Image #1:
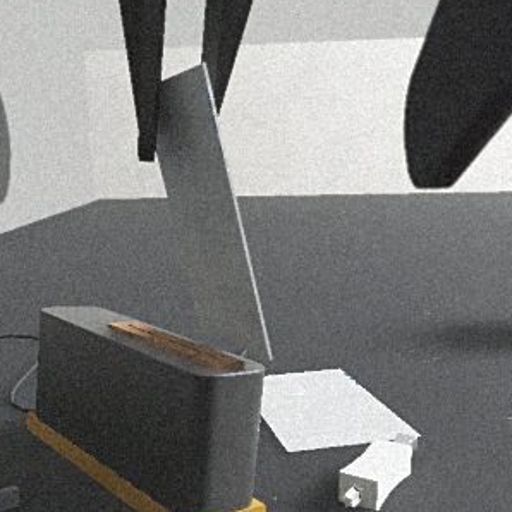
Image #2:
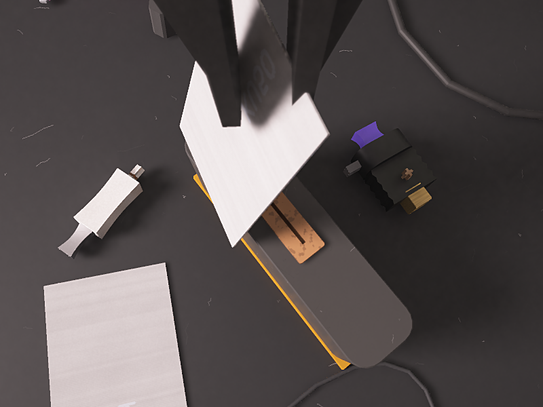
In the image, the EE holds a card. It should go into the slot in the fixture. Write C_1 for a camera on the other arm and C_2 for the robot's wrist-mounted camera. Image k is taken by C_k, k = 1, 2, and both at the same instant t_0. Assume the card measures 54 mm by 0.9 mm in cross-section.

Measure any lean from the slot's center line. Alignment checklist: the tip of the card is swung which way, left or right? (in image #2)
left
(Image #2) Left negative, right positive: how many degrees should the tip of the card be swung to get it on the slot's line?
19.0°
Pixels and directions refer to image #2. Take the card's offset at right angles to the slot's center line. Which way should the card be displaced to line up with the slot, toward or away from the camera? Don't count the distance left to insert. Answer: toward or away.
toward
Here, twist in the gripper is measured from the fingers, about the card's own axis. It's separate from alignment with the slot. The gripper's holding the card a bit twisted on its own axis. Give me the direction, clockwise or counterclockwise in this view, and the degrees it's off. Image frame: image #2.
Counterclockwise, 23.4°
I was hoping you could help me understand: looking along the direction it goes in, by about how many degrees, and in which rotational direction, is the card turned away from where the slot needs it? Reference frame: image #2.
13.4° clockwise
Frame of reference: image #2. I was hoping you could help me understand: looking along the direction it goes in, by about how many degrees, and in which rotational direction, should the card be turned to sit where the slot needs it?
13.4° counterclockwise
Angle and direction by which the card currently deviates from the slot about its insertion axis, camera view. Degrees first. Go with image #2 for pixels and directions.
13.4° clockwise
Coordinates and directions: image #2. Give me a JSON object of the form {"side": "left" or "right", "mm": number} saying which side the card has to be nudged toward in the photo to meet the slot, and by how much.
{"side": "right", "mm": 19.8}
